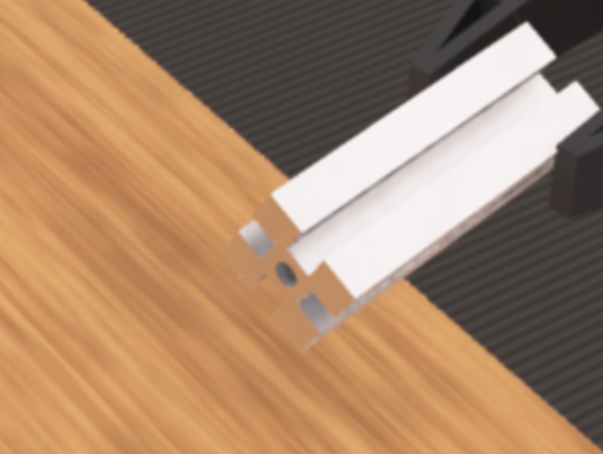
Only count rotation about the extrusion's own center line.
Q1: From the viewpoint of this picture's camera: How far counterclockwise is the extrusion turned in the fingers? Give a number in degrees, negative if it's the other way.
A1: -30

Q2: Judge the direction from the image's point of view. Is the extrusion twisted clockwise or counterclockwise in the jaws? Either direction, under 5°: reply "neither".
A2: Clockwise

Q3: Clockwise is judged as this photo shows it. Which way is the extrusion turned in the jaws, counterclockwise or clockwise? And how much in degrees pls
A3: 30° clockwise
